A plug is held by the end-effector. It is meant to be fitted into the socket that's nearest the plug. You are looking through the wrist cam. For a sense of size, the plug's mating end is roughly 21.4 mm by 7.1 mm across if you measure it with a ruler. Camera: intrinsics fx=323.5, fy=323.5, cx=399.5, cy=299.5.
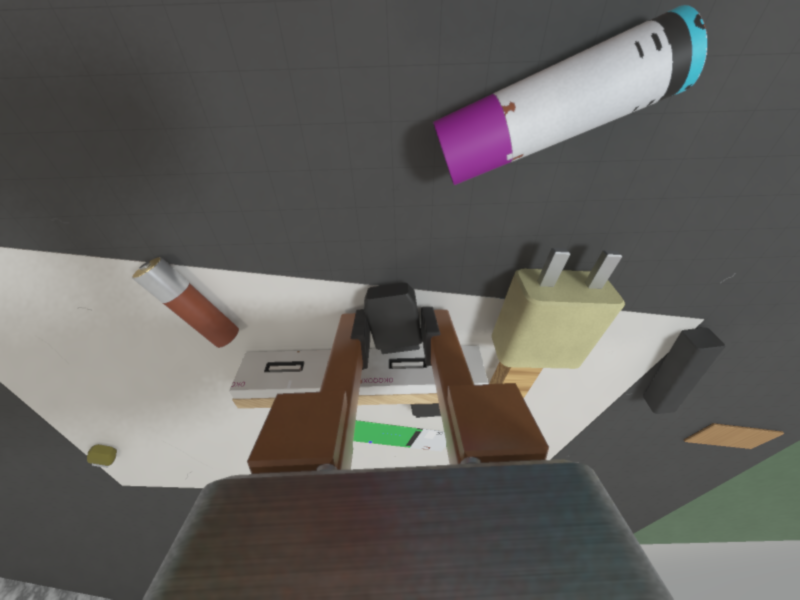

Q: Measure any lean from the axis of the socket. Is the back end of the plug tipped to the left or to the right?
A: left
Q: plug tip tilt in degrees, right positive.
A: 7
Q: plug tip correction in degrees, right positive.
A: -7
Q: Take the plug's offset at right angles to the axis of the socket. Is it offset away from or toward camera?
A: Away
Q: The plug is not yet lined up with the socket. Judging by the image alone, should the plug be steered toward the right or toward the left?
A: Toward the right
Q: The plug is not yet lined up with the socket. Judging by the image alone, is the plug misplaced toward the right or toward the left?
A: Toward the left
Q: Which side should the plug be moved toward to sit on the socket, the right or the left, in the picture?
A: right
